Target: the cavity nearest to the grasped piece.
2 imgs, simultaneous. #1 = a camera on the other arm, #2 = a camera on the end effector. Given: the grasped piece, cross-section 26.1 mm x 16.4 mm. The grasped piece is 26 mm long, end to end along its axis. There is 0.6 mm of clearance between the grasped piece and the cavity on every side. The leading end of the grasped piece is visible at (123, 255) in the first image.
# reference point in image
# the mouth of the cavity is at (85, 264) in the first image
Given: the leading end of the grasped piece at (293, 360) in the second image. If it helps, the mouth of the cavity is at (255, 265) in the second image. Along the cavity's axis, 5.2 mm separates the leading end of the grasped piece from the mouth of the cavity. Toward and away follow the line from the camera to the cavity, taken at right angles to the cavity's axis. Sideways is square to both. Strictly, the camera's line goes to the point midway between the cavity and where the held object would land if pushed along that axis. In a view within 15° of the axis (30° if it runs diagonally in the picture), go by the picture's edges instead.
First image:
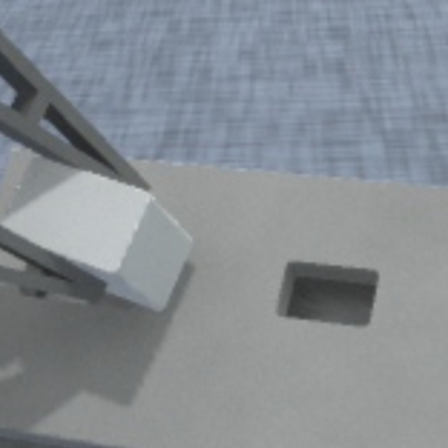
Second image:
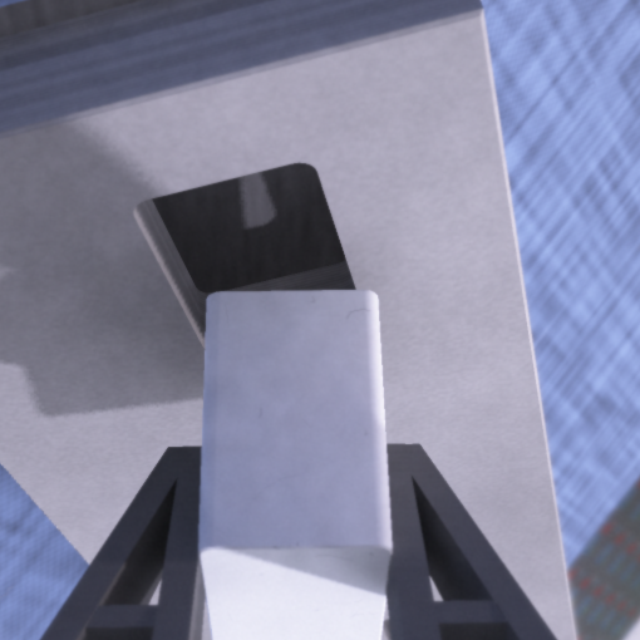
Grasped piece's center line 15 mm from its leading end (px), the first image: (95, 231)
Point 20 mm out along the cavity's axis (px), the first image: (48, 221)
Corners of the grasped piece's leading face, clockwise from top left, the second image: (205, 290), (378, 288), (367, 420), (219, 422)
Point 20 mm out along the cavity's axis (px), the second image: (281, 442)
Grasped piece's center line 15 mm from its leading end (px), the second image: (294, 494)
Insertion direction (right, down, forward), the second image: [-0.13, -0.78, 0.61]
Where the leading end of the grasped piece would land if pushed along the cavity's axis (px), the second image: (286, 318)
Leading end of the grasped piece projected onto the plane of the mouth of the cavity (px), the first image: (131, 266)
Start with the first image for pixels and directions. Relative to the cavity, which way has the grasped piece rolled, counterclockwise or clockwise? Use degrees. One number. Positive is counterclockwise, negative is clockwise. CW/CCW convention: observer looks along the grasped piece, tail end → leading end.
-12
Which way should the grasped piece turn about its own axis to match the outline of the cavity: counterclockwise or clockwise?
Counterclockwise
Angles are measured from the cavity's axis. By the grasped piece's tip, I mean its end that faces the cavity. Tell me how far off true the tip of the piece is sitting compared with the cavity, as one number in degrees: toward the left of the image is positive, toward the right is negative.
-5°
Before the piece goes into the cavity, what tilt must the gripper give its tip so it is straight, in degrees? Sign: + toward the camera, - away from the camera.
+5°
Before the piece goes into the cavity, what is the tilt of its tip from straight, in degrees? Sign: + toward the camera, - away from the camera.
-5°
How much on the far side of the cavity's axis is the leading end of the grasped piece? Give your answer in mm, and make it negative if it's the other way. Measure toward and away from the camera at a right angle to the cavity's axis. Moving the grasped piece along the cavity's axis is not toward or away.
-7.5
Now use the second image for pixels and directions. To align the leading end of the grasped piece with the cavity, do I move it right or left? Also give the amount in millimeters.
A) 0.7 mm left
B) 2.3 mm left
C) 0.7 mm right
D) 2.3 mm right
B
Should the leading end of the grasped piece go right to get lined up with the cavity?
No
